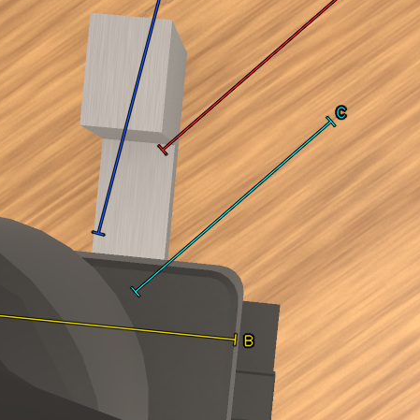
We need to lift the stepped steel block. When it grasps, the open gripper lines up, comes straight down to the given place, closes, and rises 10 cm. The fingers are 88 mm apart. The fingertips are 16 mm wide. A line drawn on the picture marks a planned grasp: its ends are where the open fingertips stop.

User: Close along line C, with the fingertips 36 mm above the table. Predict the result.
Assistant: The fingers miss it, and close on air.
